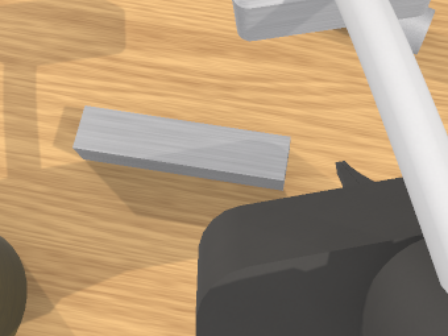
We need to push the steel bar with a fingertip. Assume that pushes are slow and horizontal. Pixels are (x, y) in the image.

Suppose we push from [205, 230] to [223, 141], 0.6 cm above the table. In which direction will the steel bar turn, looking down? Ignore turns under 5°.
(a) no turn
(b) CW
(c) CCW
c
